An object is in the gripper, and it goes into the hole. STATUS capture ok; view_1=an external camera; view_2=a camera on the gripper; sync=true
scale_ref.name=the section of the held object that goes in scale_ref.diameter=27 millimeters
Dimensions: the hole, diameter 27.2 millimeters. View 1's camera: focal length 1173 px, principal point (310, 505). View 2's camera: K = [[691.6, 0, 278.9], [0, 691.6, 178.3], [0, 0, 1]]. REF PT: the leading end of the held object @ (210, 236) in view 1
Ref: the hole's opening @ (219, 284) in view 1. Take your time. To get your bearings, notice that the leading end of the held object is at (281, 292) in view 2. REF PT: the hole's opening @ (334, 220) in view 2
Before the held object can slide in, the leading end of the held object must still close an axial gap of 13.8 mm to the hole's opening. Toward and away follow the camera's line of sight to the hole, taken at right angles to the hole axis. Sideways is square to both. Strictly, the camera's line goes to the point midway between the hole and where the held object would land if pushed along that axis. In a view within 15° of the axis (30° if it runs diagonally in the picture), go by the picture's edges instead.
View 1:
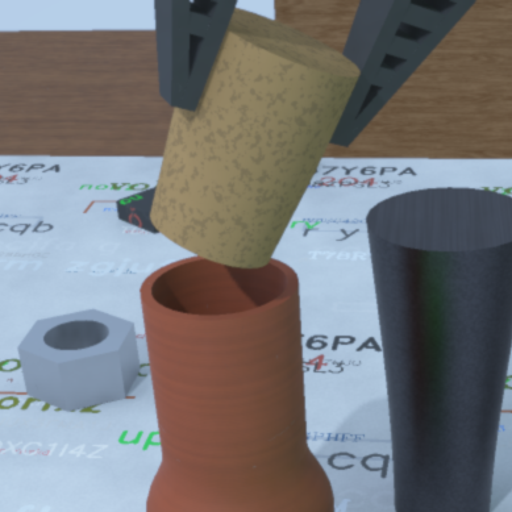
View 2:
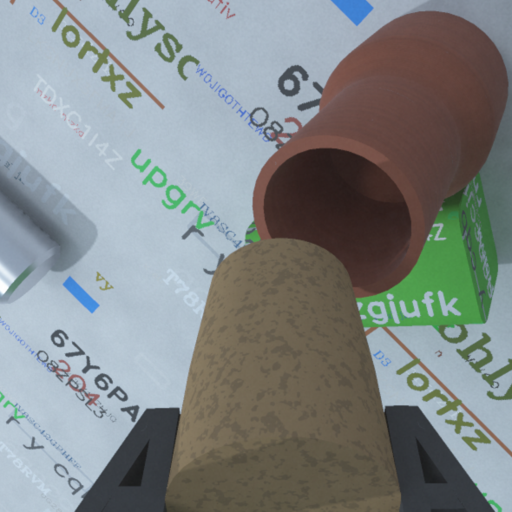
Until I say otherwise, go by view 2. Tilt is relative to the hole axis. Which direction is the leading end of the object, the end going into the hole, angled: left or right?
left
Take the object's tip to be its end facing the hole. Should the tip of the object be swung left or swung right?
It should be swung right.
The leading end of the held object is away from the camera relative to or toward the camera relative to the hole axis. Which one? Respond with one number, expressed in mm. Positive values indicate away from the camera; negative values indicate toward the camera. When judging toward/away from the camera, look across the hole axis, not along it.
9
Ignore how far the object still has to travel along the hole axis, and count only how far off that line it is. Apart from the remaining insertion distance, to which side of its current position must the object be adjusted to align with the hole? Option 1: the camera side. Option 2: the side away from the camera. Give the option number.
1
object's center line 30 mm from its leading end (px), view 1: (267, 80)
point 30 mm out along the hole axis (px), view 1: (205, 133)
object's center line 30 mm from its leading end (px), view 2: (282, 455)
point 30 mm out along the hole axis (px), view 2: (267, 314)
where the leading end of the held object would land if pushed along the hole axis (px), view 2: (309, 253)
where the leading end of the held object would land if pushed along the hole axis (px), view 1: (217, 304)
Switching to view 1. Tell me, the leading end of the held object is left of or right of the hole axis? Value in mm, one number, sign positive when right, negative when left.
-1
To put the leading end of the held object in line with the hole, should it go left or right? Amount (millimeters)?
right, 1 mm
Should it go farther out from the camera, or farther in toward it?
Farther out from the camera, 9 mm.
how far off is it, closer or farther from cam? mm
closer, 9 mm
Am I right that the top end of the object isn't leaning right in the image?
No
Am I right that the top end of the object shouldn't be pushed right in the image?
Yes
